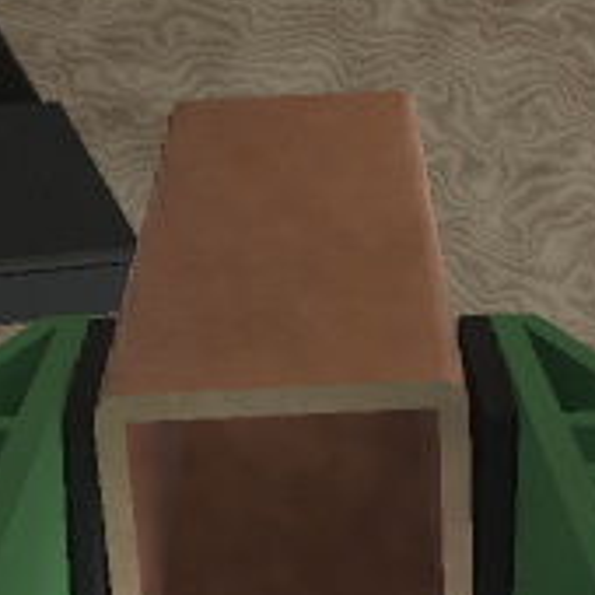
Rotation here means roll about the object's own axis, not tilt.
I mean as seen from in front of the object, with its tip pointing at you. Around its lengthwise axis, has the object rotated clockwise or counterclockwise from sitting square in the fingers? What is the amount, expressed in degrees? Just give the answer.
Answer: Clockwise, 3°

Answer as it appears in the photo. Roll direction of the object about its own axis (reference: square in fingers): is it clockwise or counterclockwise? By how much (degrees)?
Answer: Counterclockwise, 3°
